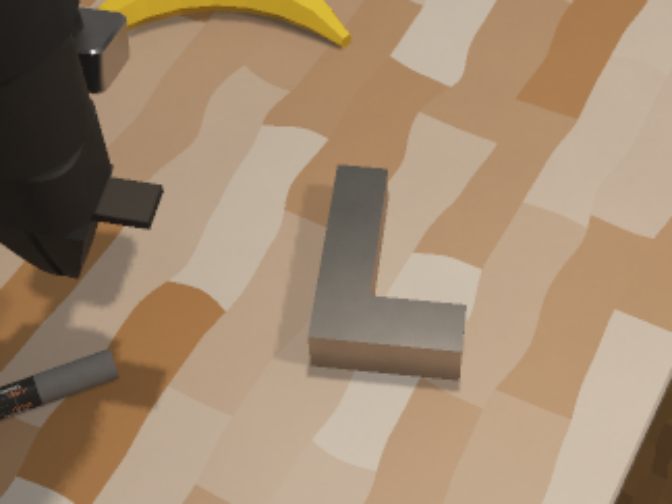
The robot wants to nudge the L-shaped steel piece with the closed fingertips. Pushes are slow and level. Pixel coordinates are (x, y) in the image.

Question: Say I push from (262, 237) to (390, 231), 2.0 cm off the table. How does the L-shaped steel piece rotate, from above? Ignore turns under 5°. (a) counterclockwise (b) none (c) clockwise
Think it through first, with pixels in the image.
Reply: In the image, it goes mostly right.
The center of mass is at (369, 287). Projected to the push's height, it's at (369, 282).
The push's line passes above the center of mass.
Pushing right, above the center of mass, turns it clockwise.
Answer: c
